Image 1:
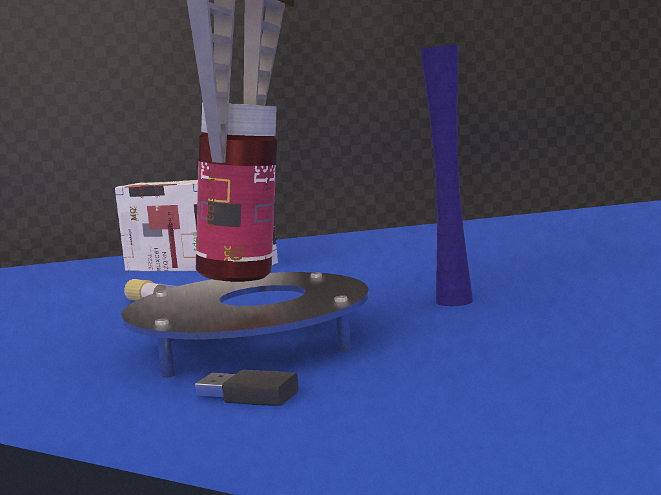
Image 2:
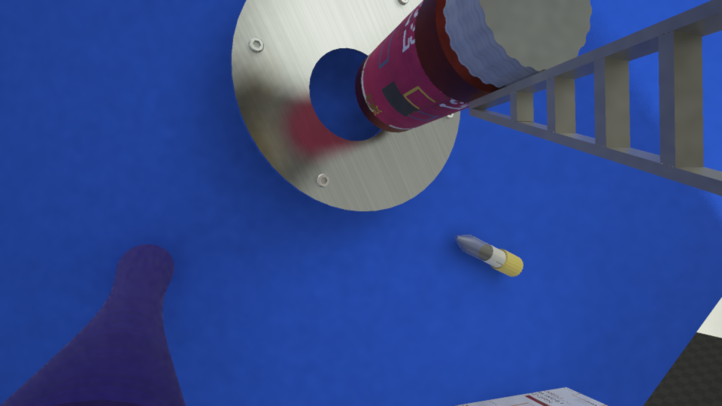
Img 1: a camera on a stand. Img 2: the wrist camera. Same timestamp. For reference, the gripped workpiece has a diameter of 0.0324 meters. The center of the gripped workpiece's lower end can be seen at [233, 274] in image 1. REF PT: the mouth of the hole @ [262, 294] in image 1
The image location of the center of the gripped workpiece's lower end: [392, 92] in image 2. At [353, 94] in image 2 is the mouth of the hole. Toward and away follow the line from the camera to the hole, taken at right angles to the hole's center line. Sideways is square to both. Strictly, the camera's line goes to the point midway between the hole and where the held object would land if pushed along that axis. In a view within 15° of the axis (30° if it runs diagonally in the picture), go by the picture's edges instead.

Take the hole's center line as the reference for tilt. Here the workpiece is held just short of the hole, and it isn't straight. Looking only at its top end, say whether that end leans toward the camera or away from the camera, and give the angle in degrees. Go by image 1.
Toward the camera, 2°
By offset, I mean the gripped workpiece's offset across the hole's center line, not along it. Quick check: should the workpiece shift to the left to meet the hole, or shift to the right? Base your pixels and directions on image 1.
It should shift to the right.
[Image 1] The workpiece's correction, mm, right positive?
11.5 mm
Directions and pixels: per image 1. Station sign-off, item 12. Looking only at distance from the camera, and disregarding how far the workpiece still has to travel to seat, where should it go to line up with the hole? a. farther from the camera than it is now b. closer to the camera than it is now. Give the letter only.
b
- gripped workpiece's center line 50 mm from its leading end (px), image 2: [471, 40]
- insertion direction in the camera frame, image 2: [-0.47, 0.01, 0.88]
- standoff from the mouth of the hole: 9.5 mm
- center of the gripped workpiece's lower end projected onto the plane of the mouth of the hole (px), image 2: [379, 98]
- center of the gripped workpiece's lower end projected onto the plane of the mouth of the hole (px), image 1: [235, 295]
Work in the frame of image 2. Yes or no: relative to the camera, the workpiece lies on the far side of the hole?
Yes
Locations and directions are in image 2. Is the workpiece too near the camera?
No
